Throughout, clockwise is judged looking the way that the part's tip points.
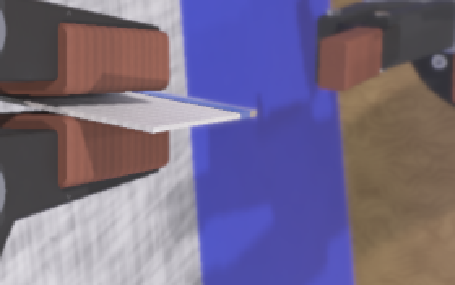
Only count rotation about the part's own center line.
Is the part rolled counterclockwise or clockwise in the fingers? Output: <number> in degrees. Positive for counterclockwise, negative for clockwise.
-10
